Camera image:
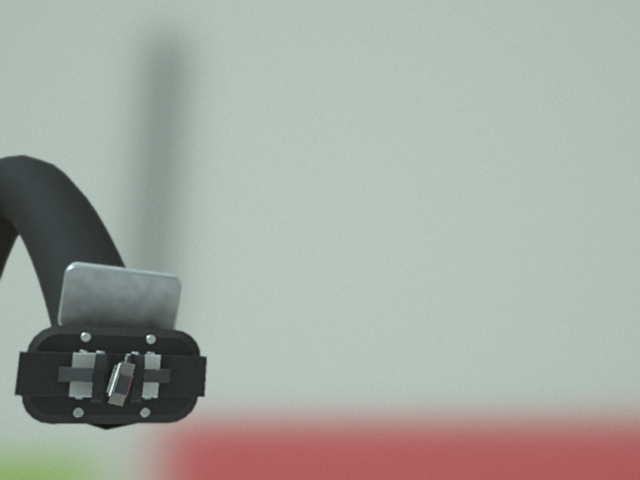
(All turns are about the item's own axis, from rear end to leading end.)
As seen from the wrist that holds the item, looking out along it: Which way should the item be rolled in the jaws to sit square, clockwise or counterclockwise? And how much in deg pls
Clockwise, 13°
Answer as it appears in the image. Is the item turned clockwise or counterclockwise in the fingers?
Clockwise
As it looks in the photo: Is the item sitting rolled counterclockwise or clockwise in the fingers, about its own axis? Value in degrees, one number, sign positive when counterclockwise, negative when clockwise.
-13
